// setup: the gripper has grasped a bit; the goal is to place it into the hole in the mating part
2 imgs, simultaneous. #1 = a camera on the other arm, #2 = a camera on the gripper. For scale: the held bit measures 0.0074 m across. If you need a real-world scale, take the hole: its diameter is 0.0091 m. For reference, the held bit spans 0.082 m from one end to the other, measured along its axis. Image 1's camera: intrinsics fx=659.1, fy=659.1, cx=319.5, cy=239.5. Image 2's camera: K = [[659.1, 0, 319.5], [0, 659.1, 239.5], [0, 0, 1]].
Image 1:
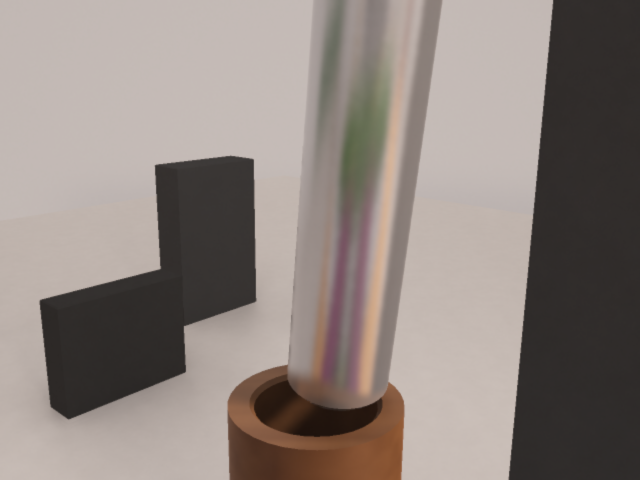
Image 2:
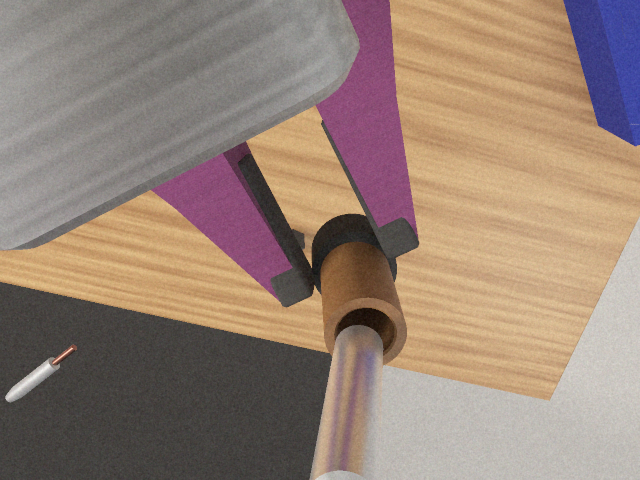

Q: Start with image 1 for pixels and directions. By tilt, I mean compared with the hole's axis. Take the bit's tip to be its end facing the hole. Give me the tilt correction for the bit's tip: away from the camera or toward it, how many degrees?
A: Toward the camera, 8.8°
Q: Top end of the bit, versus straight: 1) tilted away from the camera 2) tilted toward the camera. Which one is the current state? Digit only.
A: 2
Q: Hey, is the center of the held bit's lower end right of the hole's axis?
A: Yes
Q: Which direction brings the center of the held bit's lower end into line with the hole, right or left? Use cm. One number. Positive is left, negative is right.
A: 0.15
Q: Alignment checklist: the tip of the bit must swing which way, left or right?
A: right
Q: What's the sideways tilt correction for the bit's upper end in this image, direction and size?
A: Left, 4.0°
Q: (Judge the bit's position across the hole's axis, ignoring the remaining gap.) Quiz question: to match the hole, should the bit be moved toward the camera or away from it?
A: Toward it
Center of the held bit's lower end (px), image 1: (336, 385)
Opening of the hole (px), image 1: (316, 400)
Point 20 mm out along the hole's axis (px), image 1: (318, 124)
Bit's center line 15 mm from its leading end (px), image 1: (356, 194)
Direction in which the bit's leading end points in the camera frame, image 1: [-0.08, 0.91, 0.40]
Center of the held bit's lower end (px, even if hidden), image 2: (359, 345)
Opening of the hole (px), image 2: (365, 334)
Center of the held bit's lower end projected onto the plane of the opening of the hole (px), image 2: (358, 342)
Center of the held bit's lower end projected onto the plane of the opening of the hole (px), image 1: (336, 396)
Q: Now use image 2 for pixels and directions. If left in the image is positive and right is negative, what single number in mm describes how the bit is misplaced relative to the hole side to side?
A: +1.2 mm
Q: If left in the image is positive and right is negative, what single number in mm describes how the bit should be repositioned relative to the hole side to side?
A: -1.2 mm
